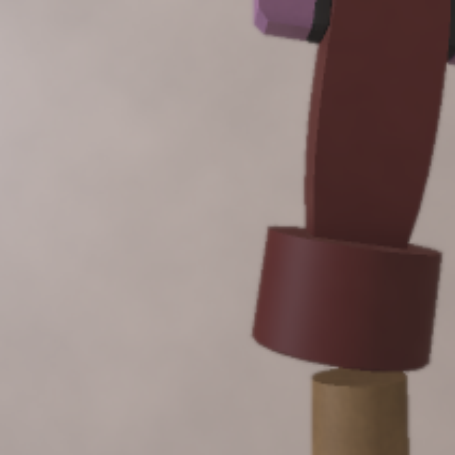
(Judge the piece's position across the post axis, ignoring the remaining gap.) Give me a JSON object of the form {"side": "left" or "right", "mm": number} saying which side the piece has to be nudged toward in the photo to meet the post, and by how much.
{"side": "right", "mm": 2}
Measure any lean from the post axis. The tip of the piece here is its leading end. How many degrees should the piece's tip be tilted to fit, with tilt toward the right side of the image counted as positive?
9°
